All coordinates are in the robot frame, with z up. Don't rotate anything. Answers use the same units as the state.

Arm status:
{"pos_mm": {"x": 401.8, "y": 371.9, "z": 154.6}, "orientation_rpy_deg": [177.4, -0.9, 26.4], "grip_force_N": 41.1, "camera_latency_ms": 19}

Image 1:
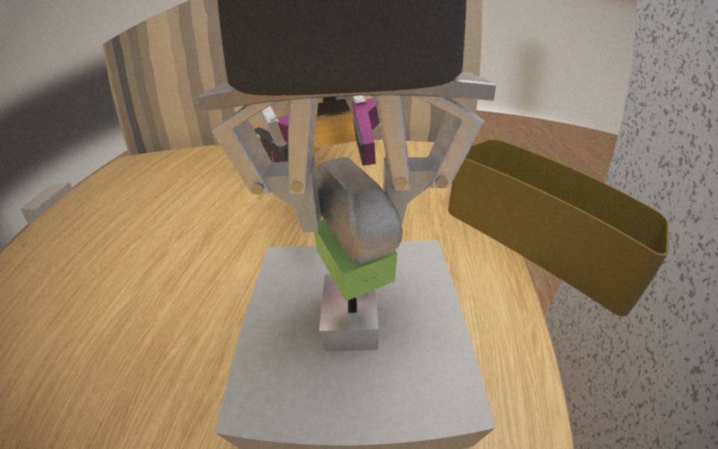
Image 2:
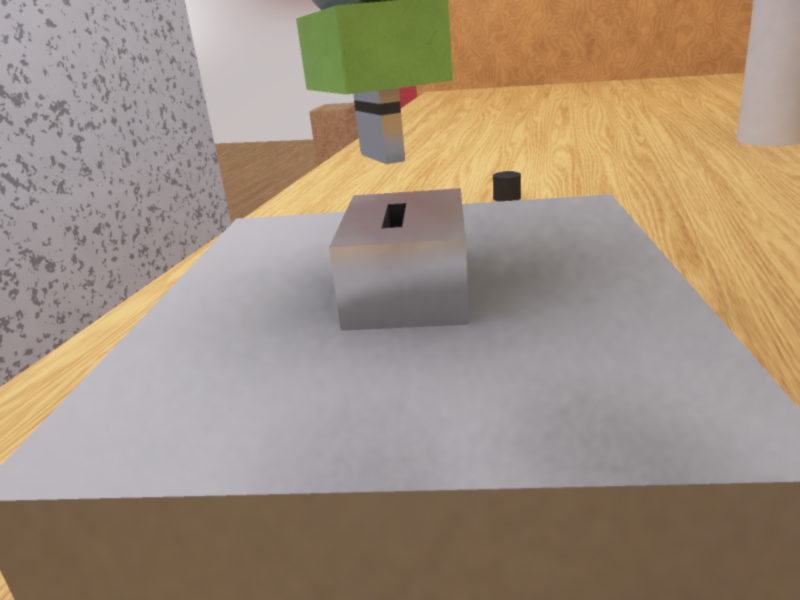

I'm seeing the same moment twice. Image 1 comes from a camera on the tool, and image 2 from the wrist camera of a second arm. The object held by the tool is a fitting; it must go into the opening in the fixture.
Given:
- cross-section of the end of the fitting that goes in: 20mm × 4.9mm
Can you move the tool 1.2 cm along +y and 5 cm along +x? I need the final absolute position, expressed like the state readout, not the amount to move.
{"x": 451.8, "y": 383.9, "z": 154.6}
